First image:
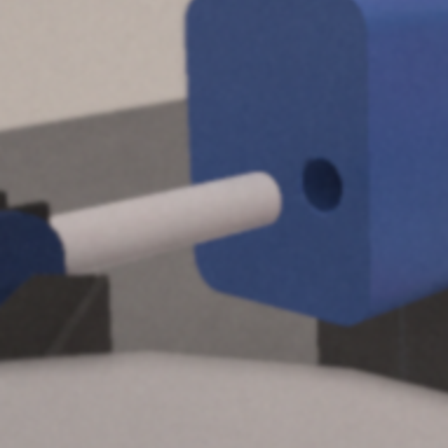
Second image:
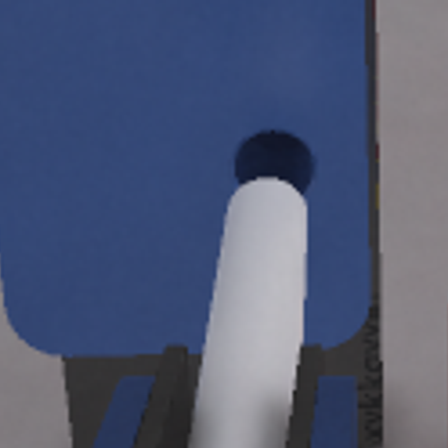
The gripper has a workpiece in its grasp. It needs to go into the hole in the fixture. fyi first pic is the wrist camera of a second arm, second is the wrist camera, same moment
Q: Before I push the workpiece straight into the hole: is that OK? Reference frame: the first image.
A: Yes. It's lined up and straight, so push it straight in.
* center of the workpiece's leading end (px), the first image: (261, 198)
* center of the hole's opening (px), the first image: (319, 185)
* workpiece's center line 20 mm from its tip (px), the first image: (187, 216)
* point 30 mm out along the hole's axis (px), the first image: (217, 210)
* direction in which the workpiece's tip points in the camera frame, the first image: [0.67, -0.16, 0.72]
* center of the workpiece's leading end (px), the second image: (267, 215)
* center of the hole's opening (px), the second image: (273, 170)
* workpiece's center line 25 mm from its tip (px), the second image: (259, 297)
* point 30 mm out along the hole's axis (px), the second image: (265, 255)
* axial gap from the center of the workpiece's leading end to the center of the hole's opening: 18 mm
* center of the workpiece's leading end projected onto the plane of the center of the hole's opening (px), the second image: (272, 168)
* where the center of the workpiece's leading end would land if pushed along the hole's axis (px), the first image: (319, 184)
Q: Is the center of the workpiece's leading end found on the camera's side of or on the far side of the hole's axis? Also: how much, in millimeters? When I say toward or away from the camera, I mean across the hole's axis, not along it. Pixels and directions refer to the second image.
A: 0 mm
